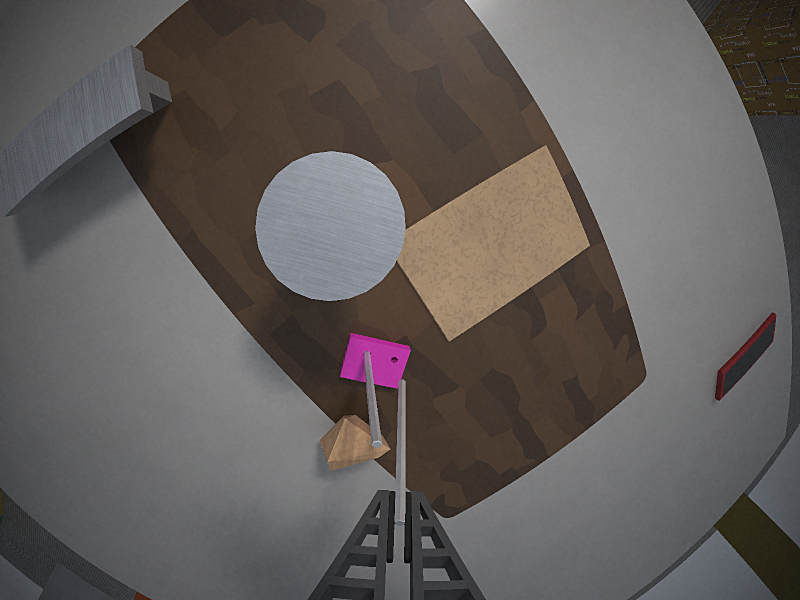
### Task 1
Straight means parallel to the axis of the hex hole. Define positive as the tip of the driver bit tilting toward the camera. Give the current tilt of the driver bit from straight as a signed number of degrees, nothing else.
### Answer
3
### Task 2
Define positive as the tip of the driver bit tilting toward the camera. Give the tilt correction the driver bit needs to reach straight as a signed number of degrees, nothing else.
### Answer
-3
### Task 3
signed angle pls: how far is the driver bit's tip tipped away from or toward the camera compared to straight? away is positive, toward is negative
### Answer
-3°
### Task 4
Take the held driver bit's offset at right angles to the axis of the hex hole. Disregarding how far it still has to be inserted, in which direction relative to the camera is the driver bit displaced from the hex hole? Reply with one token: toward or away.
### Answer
toward
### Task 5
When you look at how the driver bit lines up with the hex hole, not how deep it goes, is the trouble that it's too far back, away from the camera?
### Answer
No
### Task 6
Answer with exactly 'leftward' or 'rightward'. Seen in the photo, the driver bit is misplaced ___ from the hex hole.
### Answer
rightward
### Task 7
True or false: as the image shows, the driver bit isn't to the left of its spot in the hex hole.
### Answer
True
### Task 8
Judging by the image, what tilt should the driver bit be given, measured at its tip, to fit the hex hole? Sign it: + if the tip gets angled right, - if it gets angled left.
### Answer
-9°
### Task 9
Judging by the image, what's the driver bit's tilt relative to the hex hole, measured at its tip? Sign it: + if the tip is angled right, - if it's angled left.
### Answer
9°
